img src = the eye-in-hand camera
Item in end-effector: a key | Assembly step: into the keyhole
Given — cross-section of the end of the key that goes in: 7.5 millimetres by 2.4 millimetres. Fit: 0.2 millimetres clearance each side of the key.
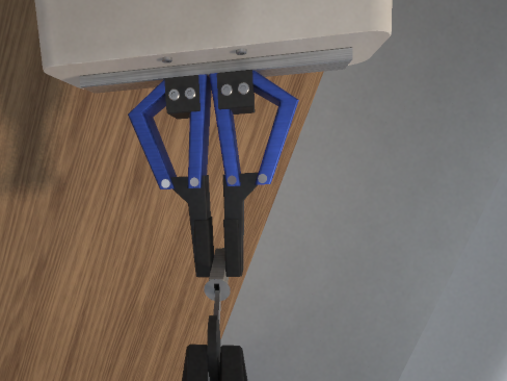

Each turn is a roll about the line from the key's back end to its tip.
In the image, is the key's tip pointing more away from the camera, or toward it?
Away

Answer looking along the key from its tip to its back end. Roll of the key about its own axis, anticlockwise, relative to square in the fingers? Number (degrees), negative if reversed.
-5.6
